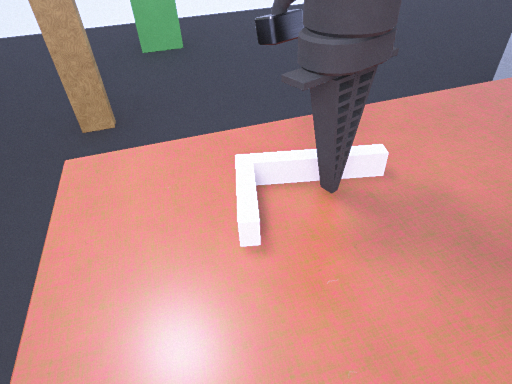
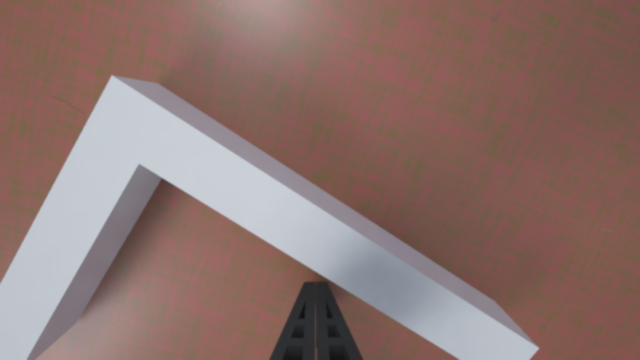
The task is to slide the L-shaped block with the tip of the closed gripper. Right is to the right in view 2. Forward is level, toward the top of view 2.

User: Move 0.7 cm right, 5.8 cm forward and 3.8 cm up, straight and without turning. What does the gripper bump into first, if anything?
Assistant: The L-shaped block

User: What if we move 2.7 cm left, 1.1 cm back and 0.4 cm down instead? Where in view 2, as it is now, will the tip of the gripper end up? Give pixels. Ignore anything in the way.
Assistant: [251, 317]

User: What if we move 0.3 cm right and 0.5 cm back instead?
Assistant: [323, 309]
